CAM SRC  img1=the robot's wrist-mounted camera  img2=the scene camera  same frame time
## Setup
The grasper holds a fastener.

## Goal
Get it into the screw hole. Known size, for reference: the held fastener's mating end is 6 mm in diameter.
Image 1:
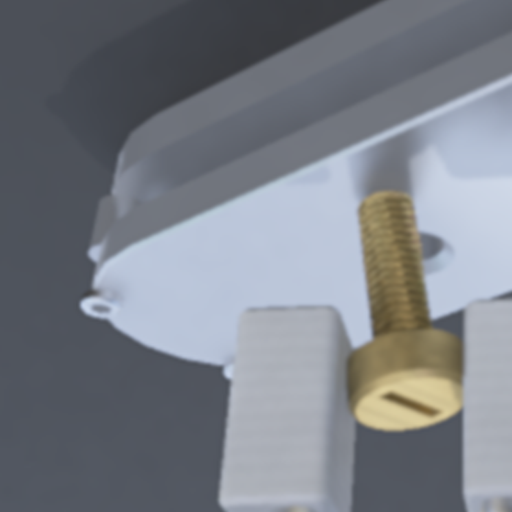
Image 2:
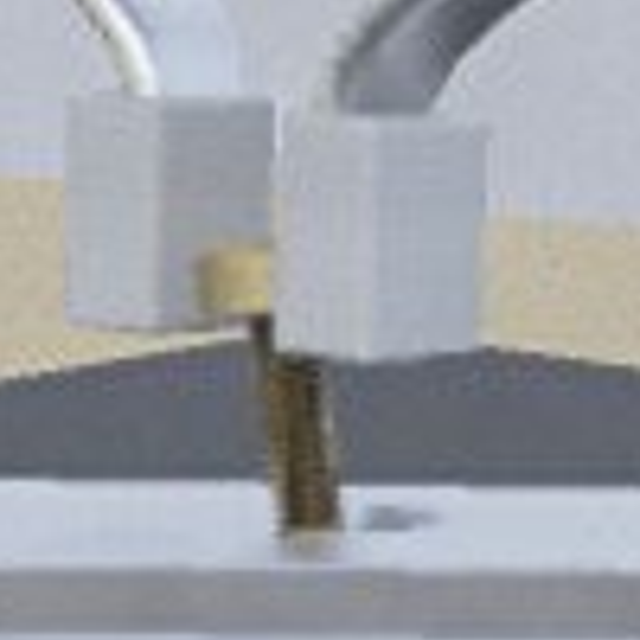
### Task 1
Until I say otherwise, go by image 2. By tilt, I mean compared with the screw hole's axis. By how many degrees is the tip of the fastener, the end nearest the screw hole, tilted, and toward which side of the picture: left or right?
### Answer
7° to the right
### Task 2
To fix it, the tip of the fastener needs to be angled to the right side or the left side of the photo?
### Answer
It needs to be angled to the left side.
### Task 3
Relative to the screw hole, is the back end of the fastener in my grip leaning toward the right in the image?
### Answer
No
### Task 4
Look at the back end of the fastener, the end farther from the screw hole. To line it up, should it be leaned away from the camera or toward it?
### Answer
Toward it
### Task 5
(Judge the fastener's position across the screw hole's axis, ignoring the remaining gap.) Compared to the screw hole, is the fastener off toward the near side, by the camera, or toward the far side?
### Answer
Toward the near side, 9.3 mm.
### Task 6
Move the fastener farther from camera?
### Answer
Yes
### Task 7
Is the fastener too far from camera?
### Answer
No
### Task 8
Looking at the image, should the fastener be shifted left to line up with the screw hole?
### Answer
No
